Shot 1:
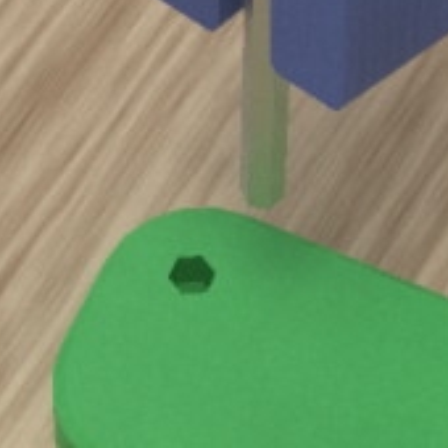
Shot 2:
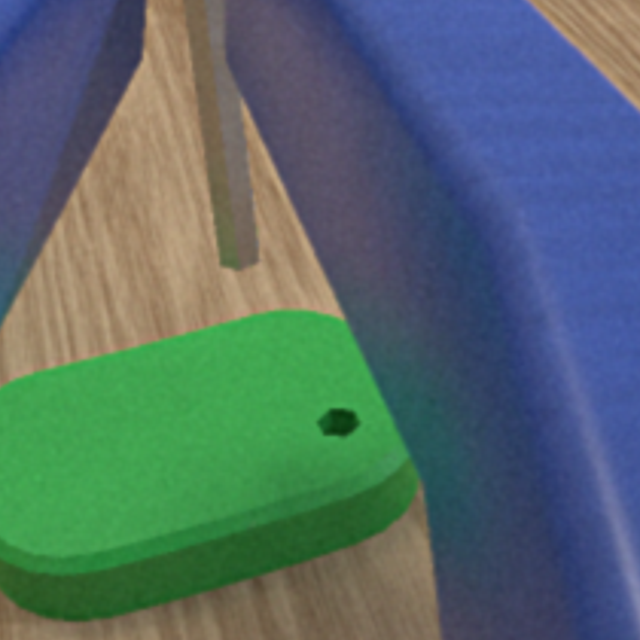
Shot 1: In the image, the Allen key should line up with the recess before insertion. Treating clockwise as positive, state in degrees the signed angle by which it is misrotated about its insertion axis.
+17.3°
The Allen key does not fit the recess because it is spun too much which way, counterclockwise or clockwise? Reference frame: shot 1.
clockwise
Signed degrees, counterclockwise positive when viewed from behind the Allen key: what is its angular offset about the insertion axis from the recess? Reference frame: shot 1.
-17.3
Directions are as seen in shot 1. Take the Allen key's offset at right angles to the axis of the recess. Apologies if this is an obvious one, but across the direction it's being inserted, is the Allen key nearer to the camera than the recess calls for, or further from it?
nearer
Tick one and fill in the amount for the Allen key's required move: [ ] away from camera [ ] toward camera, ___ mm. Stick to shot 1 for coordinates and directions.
Away from camera, 4.8 mm
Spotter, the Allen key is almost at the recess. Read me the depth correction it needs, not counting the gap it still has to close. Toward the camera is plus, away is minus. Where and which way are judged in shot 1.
-4.8 mm
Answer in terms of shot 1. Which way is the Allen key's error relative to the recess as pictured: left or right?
Right
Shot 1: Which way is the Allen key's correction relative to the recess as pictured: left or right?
Left
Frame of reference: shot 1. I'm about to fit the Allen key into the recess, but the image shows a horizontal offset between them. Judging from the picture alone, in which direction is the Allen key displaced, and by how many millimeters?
Right, 7.1 mm.
